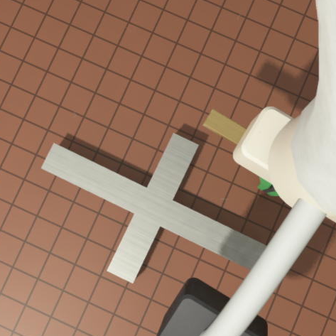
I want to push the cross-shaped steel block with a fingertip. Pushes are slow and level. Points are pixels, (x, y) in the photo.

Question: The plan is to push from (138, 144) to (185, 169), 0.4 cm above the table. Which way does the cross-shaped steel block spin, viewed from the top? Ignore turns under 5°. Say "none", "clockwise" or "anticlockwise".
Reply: clockwise
